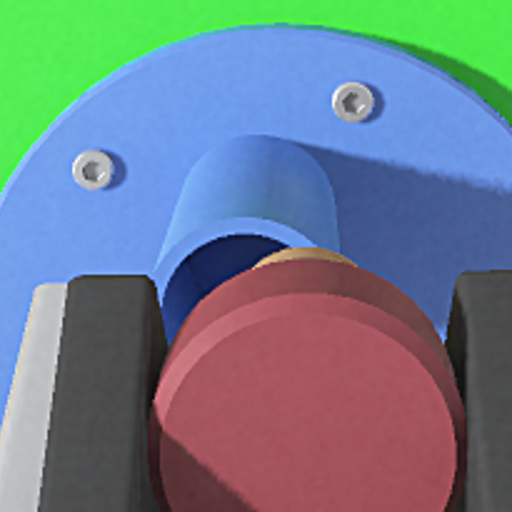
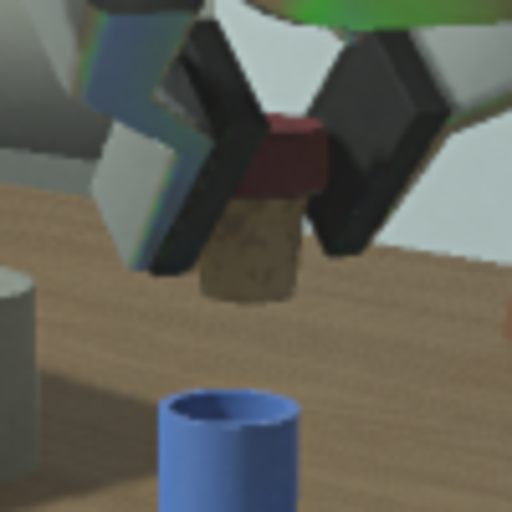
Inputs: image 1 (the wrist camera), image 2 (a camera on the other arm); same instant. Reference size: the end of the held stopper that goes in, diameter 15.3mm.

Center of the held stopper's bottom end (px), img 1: (306, 320)
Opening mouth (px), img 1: (244, 315)
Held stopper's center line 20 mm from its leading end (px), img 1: (307, 434)
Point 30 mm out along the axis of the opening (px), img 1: (226, 475)
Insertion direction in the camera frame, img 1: [0.00, -0.10, 0.99]
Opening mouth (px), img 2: (229, 406)
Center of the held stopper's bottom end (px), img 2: (247, 293)
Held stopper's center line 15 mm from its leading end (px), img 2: (248, 182)
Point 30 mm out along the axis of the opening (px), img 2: (230, 184)
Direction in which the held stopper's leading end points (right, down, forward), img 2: [-0.03, 0.93, 0.37]
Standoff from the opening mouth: 14.0 mm
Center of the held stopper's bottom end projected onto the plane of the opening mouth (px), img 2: (246, 393)
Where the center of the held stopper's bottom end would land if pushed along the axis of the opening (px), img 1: (305, 263)

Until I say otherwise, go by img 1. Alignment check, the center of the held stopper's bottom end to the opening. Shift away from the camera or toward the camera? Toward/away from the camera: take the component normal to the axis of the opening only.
Away

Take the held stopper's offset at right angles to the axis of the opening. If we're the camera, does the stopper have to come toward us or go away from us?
away from us
